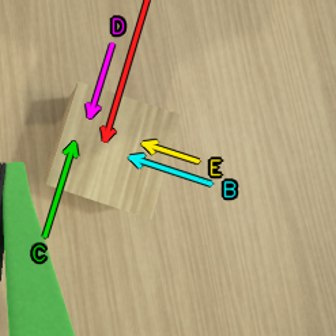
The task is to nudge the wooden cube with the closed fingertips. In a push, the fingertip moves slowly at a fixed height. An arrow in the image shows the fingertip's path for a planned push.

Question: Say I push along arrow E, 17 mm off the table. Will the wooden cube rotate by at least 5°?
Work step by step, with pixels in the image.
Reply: The push goes from (197, 161) to (144, 143).
In the image, it goes mostly left.
The center of mass is at (105, 150).
The push's line passes above the center of mass.
Pushing left, above the center of mass, turns it counterclockwise.
Answer: Yes
